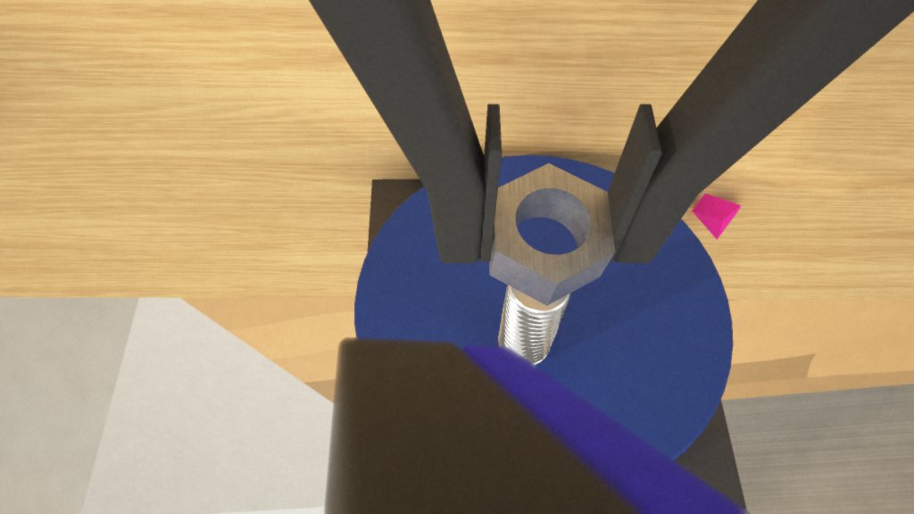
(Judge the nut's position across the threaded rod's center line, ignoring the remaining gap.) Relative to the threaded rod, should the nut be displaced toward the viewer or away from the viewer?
Toward the viewer

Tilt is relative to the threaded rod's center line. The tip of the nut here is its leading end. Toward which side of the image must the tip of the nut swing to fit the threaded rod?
Right

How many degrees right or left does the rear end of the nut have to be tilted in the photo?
3.1° left.

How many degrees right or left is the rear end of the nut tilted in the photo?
3.1° right.

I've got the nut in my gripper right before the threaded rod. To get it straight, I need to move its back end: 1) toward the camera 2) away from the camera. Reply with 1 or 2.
2

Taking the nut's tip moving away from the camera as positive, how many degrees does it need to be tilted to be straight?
-4.6°

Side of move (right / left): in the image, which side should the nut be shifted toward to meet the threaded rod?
Right

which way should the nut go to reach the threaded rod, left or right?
right

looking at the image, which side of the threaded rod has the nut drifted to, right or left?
left
